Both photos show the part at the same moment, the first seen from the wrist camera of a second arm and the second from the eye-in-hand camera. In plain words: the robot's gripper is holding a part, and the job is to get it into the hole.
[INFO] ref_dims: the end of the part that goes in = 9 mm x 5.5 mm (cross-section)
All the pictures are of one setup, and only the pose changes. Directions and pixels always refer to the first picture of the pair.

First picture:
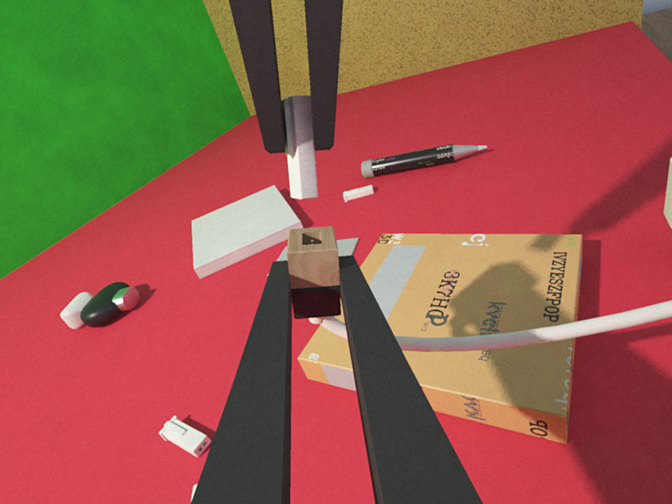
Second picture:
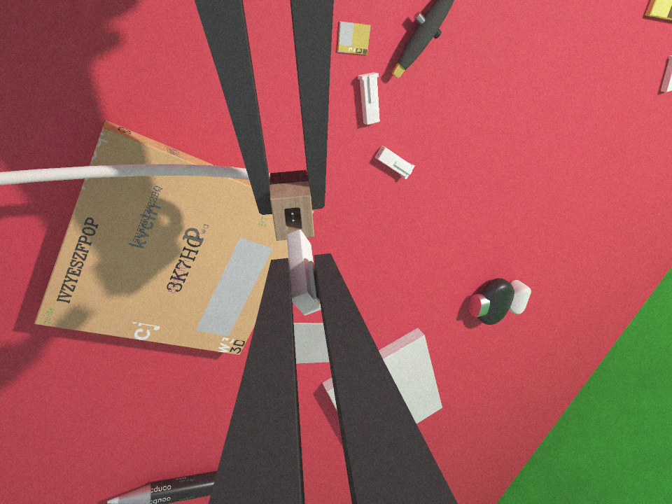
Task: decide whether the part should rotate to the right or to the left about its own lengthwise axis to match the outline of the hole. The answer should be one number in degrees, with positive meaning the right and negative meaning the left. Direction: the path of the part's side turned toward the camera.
-21
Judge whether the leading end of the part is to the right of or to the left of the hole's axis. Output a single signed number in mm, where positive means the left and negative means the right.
1
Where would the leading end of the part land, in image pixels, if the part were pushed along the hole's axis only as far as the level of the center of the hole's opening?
(307, 237)
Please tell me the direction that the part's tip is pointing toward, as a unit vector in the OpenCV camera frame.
[0.06, 0.97, 0.23]

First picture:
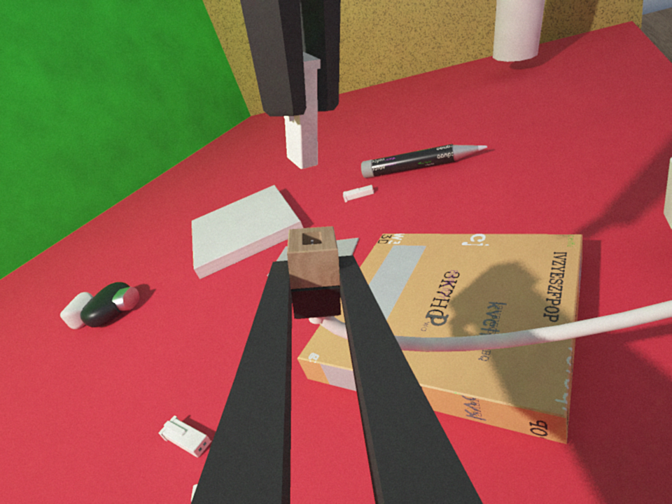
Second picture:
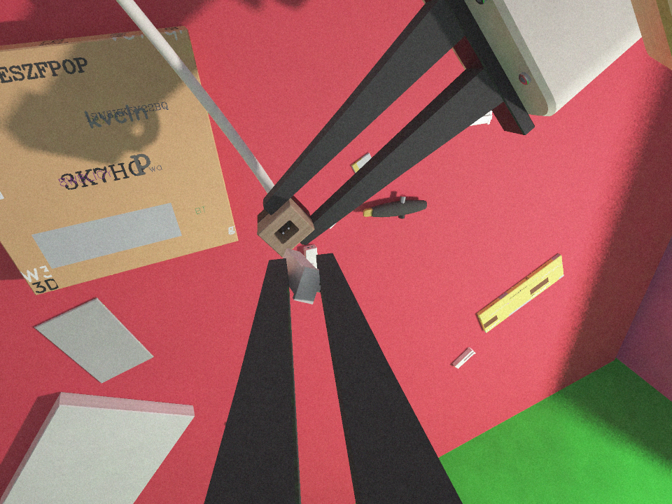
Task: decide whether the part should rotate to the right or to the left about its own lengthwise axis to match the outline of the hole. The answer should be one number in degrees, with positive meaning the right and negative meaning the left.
-27
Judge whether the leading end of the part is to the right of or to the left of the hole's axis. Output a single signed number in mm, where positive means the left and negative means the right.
1
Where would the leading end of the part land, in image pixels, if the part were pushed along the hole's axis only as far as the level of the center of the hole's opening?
(308, 236)
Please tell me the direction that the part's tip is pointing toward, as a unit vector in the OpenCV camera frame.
[-0.02, 0.78, 0.63]

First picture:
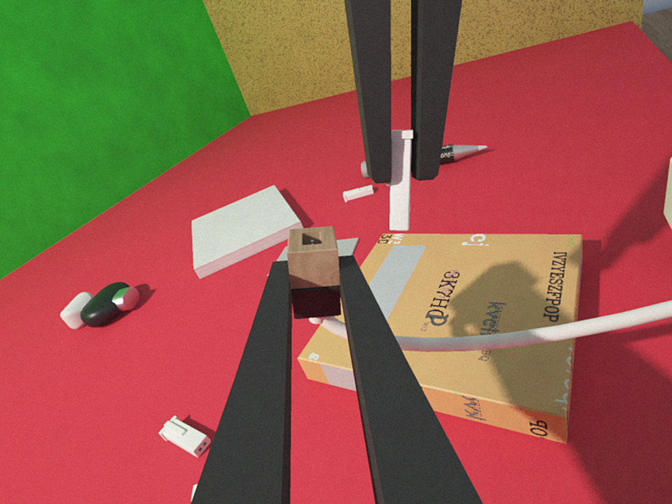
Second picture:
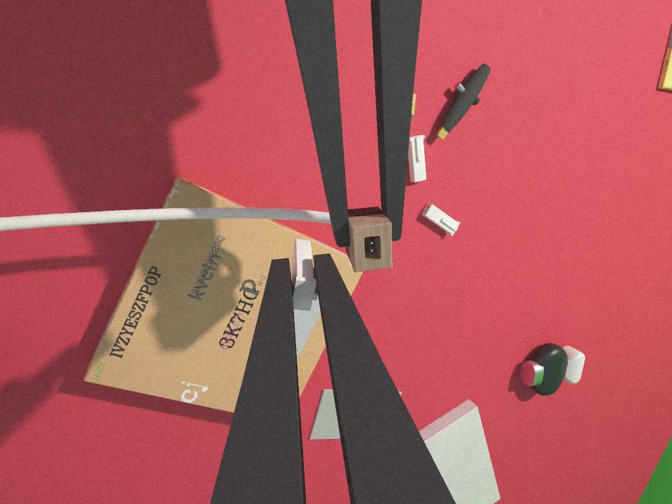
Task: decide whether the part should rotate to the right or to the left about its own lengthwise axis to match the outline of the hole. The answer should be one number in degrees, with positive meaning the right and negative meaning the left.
15
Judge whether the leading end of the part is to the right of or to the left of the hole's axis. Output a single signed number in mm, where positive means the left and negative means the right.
-27
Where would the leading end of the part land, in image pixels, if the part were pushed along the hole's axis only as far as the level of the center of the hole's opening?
(399, 236)
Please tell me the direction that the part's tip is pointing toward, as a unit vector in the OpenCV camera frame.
[0.03, 0.95, 0.31]

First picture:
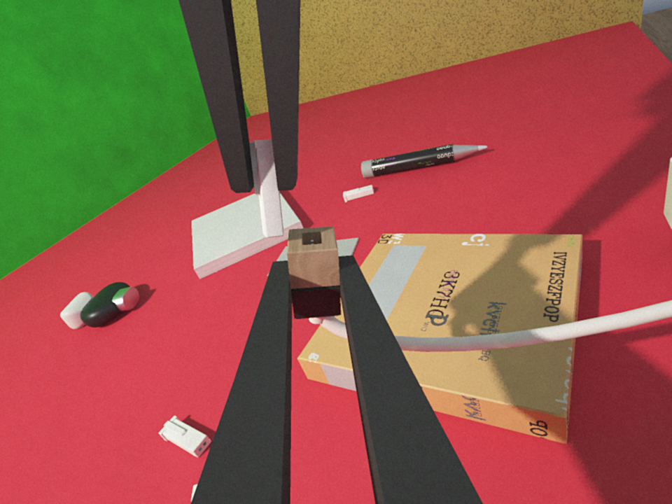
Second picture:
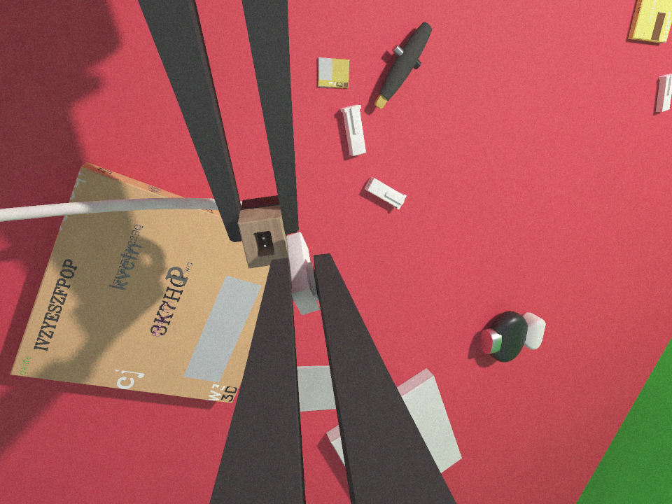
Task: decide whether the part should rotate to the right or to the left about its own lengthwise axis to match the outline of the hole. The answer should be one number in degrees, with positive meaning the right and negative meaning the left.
-12
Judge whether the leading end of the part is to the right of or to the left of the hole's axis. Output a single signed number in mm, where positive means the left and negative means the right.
12
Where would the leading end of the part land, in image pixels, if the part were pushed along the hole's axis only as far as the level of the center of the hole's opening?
(274, 240)
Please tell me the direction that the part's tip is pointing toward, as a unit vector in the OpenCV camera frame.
[0.08, 0.98, 0.19]

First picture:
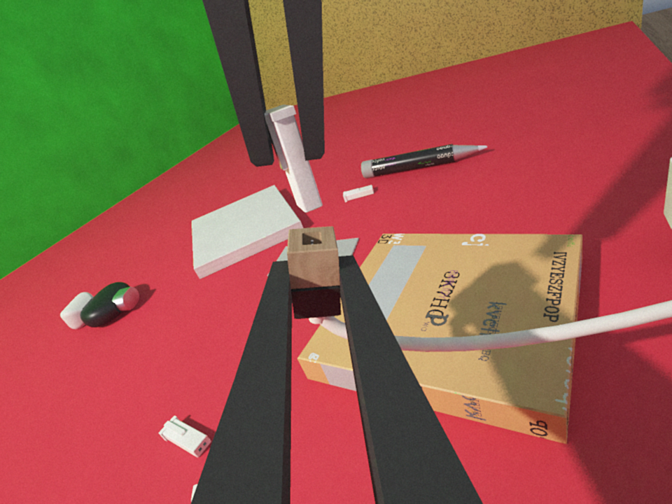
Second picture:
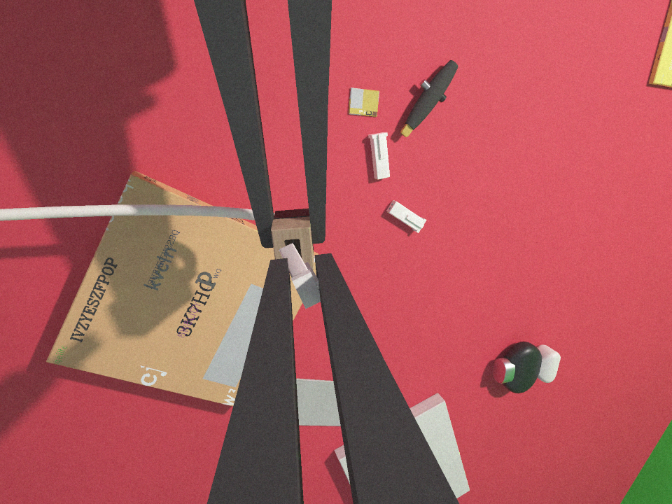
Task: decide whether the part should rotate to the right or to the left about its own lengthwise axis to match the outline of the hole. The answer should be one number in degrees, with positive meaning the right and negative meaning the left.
-17
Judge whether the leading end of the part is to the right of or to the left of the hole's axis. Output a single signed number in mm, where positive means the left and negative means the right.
0
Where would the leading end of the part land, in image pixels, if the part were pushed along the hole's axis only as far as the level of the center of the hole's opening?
(312, 242)
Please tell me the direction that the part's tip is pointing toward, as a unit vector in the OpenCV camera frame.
[0.27, 0.85, 0.45]

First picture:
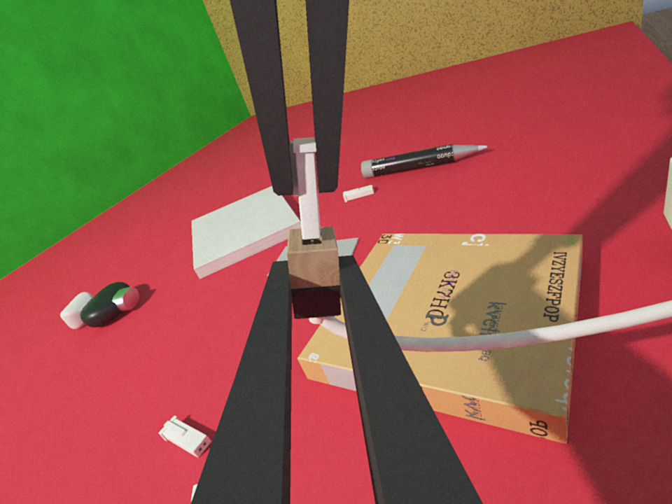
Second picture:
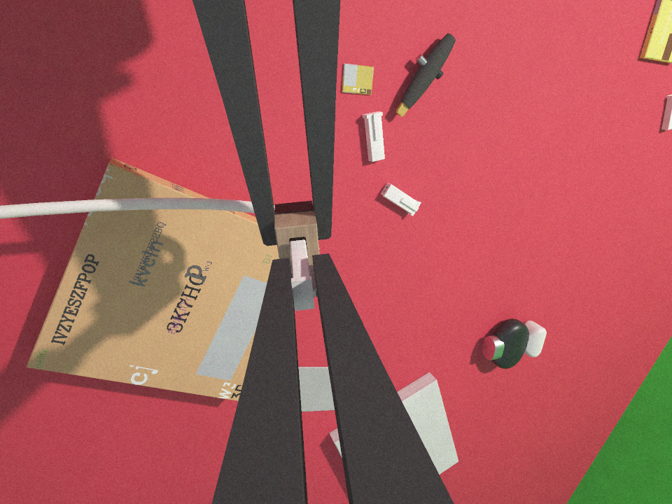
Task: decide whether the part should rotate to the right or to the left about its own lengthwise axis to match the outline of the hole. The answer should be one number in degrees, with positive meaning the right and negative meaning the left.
0
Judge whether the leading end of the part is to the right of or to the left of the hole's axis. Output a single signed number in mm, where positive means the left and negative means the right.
0
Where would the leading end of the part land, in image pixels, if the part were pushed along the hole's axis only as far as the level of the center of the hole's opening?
(311, 238)
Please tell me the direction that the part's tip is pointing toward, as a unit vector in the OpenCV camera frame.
[0.05, 0.90, 0.43]
